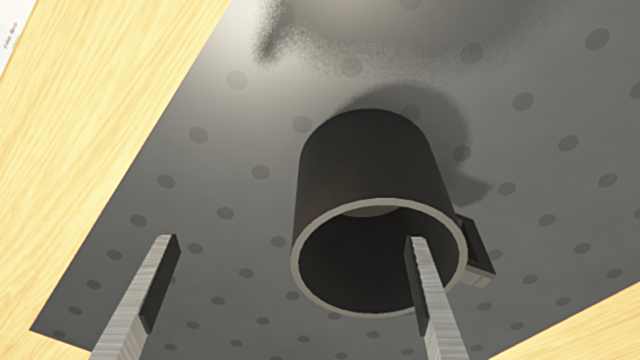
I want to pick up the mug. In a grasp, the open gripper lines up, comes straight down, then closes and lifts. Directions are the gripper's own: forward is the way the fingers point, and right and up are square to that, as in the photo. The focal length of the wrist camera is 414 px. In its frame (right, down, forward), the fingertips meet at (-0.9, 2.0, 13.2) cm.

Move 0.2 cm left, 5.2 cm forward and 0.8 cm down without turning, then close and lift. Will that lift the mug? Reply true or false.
false

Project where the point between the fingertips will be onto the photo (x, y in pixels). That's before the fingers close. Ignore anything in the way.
(296, 169)

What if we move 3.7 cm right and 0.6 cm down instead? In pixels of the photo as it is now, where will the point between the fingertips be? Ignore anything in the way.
(405, 257)

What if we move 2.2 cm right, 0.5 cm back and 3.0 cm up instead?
(370, 177)

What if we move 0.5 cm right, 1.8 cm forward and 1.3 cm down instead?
(309, 233)

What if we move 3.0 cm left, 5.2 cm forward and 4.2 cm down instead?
(239, 226)

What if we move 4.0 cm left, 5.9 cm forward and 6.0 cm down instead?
(227, 242)

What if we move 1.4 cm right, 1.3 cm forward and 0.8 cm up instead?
(335, 198)

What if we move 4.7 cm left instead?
(145, 242)
